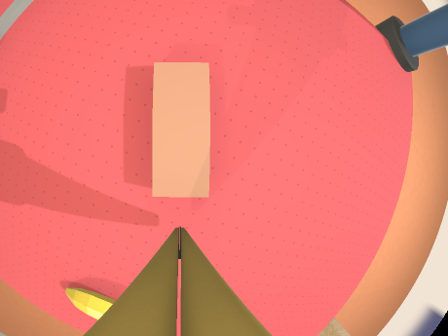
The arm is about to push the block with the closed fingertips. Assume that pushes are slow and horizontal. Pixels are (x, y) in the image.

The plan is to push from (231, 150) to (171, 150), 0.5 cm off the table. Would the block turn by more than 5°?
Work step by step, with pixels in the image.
In the image, it goes mostly left.
The center of mass is at (181, 129).
The push's line passes below the center of mass.
Pushing left, below the center of mass, turns it clockwise.
Answer: Yes
